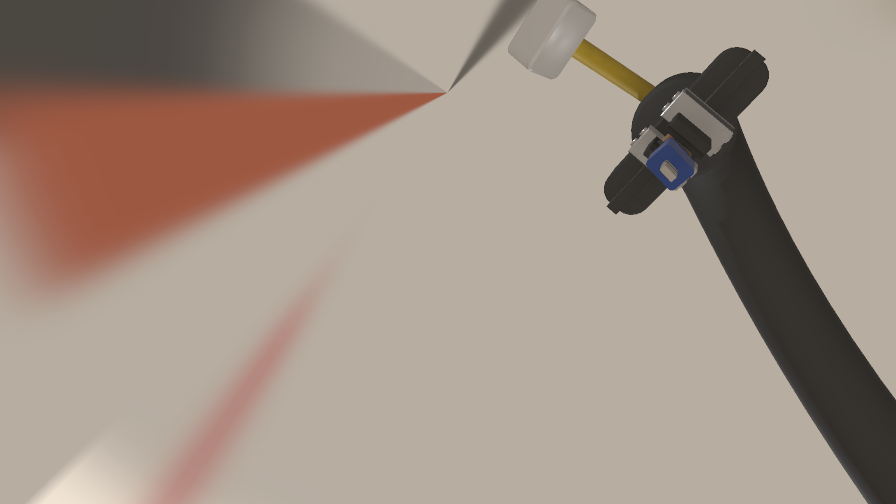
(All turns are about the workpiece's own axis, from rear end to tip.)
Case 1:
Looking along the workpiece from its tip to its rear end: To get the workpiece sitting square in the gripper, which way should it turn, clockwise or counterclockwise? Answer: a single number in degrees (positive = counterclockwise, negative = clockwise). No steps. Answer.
+6
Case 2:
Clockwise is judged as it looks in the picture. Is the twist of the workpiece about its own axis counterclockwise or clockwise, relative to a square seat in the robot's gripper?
clockwise
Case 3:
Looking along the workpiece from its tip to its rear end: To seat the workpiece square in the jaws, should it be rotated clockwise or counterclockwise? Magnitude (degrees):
6° counterclockwise
